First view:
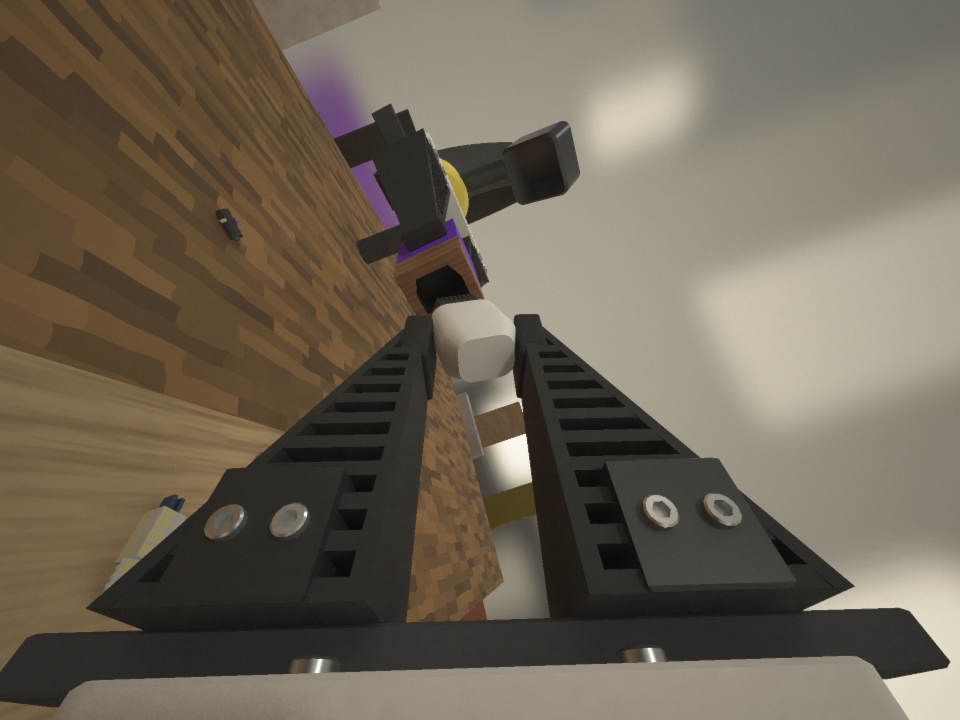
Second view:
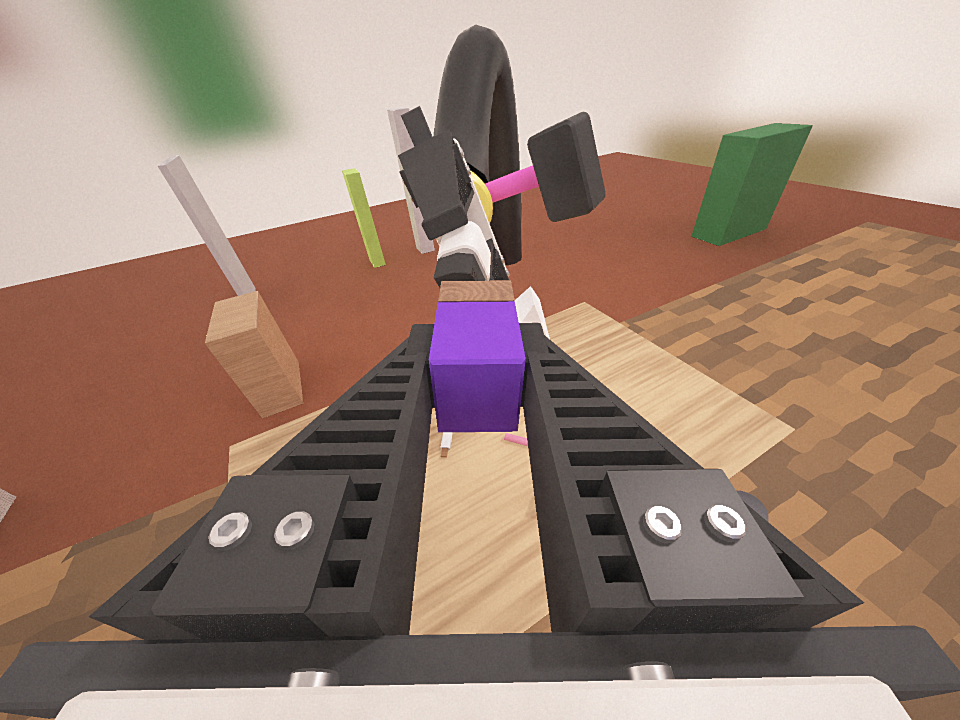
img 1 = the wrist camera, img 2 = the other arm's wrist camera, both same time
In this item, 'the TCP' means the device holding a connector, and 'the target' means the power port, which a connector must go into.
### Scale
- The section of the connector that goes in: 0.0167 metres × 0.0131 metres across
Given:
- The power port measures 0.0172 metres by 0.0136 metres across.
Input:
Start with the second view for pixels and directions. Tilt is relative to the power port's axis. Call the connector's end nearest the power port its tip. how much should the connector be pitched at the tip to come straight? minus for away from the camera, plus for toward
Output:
+12°
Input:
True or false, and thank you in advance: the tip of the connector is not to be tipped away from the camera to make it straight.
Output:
True
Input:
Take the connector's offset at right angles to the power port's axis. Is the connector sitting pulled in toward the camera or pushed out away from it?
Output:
Pulled in toward the camera, 2.1 mm.
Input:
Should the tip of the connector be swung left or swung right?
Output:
It should be swung right.
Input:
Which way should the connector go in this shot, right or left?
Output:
It should go right.
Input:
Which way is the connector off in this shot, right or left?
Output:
It's off to the left.
